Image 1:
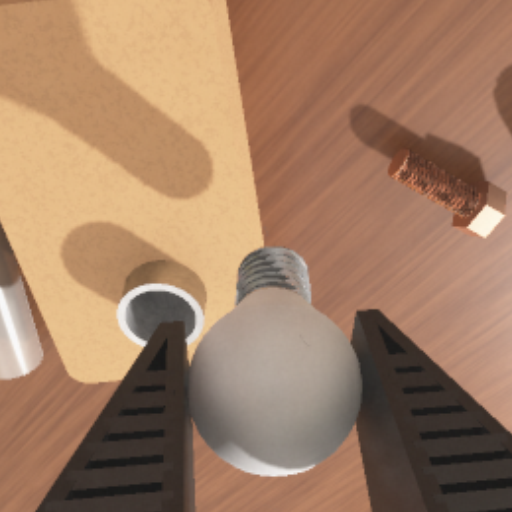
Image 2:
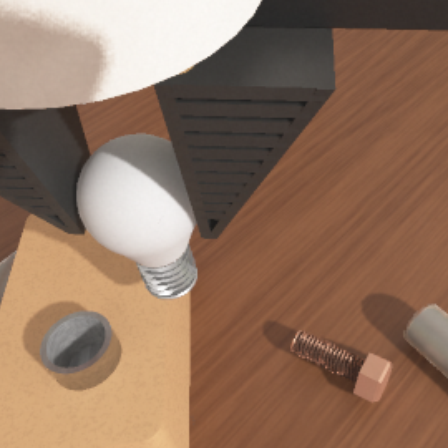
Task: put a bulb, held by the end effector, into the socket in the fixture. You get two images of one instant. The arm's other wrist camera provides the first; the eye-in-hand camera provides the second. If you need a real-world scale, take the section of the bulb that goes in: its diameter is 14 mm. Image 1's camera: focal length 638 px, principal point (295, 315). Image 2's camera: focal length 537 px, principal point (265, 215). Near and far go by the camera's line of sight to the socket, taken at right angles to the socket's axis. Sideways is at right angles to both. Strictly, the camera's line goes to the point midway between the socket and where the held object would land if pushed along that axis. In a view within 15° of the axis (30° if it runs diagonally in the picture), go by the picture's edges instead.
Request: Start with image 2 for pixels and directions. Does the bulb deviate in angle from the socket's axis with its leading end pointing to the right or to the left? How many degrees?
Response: 0°
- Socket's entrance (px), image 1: (160, 318)
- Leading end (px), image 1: (272, 274)
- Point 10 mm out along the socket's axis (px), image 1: (154, 349)
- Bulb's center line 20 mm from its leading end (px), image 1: (274, 342)
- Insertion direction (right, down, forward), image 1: [-0.04, -0.62, 0.79]
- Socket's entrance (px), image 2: (76, 340)
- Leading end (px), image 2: (172, 279)
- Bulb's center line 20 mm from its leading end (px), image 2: (153, 227)
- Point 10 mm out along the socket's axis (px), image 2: (61, 318)
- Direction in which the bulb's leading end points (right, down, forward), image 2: [0.10, 0.69, 0.72]
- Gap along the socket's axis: 5.0 mm
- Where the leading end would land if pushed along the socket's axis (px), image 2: (176, 290)
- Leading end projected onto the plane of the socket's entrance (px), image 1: (272, 259)
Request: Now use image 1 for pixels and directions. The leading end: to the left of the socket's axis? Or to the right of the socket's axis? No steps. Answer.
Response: Right
